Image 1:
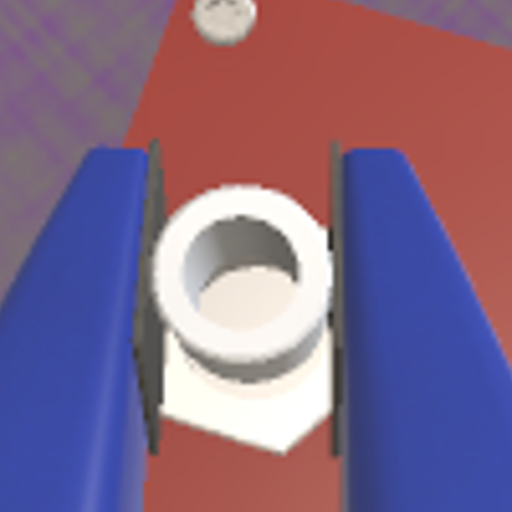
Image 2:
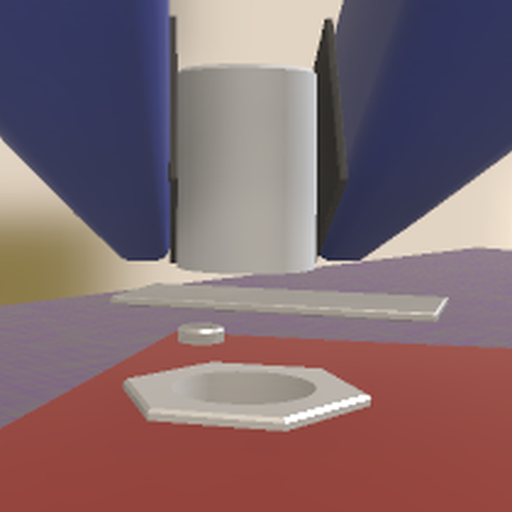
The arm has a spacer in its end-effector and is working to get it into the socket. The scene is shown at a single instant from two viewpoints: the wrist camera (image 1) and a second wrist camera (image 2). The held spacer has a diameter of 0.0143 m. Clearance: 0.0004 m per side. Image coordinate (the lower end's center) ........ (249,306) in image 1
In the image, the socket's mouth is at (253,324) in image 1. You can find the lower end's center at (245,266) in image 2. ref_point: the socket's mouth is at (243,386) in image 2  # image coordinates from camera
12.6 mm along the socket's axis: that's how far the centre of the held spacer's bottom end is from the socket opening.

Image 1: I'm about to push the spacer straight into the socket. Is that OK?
Yes. It's lined up and straight, so guide it straight in.

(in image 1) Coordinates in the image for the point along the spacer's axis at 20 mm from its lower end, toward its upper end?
(240,272)

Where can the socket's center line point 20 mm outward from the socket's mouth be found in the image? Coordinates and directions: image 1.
(245,297)

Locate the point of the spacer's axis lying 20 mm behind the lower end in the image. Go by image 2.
(246,71)

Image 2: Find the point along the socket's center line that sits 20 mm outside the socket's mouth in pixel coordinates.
(245,194)

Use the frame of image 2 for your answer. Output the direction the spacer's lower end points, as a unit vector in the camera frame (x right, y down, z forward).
[0.00, 0.99, 0.13]

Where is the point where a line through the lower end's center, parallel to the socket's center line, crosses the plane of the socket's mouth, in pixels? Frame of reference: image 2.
(244,386)

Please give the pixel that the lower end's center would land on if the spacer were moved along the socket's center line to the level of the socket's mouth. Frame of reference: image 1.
(254,322)
